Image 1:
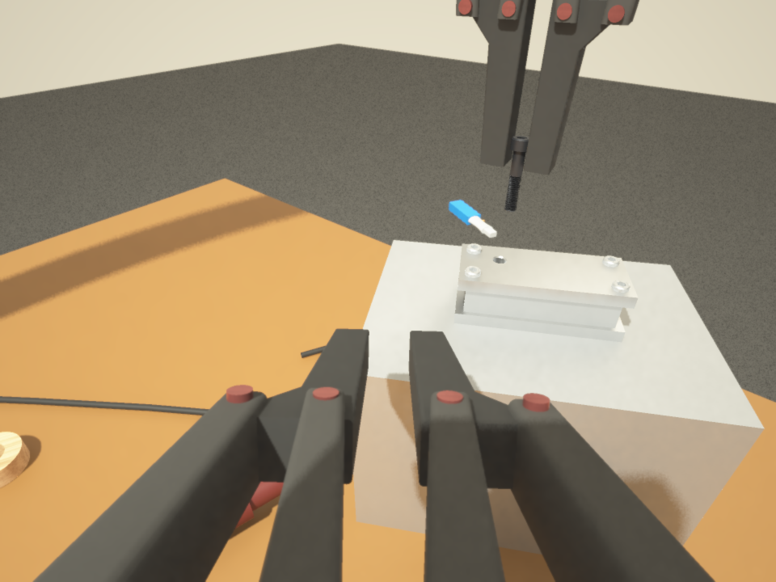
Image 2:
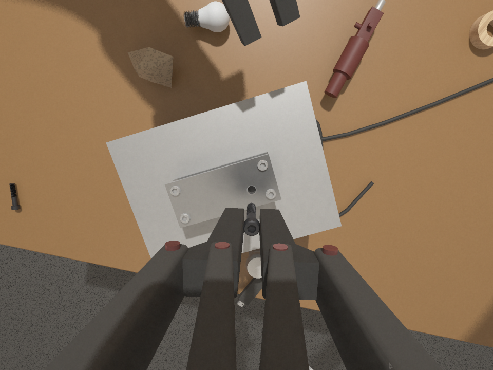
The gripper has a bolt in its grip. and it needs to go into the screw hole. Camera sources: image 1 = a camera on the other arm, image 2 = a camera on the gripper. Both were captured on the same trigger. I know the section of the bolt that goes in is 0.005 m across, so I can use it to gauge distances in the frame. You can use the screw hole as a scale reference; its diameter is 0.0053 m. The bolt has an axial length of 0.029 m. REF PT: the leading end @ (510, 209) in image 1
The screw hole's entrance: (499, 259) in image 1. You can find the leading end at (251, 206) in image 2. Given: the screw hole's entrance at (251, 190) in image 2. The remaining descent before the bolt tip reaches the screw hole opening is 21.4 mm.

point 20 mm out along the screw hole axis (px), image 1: (506, 217)
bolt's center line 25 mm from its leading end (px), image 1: (520, 148)
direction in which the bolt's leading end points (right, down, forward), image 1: [-0.03, 0.87, 0.50]
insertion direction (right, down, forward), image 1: [0.00, 0.82, 0.57]
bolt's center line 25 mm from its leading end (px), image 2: (251, 225)
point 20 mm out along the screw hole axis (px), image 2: (251, 197)
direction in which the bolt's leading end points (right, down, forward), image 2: [-0.01, -0.28, 0.96]
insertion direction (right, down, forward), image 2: [0.01, -0.19, 0.98]
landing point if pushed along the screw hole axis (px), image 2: (251, 197)
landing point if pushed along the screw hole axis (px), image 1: (502, 254)
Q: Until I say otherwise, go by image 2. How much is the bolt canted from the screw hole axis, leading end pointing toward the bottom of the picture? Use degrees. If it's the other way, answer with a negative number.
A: -5.2
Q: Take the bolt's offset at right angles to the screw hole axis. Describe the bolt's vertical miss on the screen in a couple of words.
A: Too far down
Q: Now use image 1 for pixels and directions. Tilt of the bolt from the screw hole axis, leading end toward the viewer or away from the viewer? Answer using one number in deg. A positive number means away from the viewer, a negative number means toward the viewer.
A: -5.3
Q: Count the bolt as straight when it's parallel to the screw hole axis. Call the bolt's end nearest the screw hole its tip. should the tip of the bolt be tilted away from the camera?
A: yes
